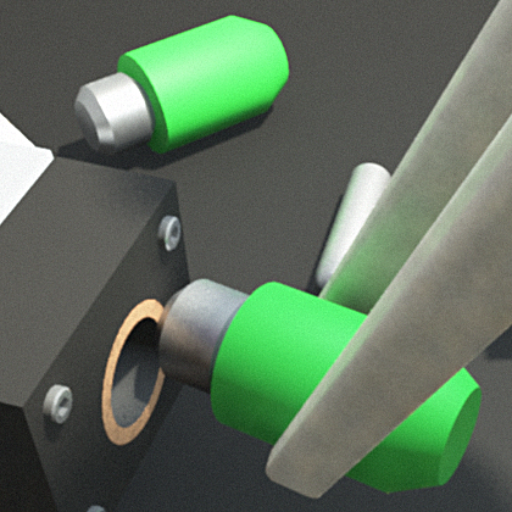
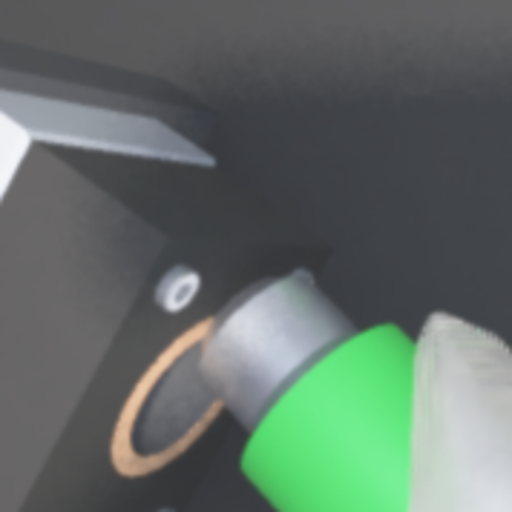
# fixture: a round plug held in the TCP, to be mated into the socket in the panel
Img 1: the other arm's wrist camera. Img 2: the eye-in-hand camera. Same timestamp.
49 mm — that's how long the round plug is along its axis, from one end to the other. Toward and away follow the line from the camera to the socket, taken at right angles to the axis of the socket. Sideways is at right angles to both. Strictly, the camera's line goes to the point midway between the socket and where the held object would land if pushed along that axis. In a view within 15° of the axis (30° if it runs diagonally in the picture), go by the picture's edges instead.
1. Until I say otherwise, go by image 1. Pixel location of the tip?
[176, 324]
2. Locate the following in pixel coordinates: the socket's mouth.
[137, 372]
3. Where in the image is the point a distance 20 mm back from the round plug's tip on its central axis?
[286, 367]
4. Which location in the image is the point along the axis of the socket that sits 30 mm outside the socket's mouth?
[326, 418]
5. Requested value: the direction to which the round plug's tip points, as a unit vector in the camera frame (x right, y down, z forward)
[-0.88, -0.35, 0.31]
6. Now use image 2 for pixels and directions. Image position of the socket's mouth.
[184, 394]
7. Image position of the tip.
[242, 314]
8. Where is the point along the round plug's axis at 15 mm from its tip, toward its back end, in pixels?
[329, 407]
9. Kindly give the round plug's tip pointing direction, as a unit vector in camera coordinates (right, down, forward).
[-0.68, -0.66, 0.32]
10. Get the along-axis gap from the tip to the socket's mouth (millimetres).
1.2
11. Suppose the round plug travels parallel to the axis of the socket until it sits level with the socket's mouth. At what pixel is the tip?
[234, 309]
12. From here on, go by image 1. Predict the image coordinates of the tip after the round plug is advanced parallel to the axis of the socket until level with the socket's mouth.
[169, 322]
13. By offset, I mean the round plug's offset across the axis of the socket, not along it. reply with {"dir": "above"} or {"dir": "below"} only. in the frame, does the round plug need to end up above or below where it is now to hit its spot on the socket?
{"dir": "below"}
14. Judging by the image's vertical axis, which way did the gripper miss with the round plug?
Up
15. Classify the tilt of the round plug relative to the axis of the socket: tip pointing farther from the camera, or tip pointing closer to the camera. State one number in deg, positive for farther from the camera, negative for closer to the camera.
7
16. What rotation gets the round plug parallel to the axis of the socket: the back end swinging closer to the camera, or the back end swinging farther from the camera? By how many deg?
7° farther
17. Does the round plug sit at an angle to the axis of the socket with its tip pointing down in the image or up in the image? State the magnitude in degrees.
8° up
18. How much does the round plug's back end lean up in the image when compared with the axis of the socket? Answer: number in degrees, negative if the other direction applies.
-8
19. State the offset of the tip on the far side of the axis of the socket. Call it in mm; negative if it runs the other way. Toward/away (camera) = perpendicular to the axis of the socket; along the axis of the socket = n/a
7.9
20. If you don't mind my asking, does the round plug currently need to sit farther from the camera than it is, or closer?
closer
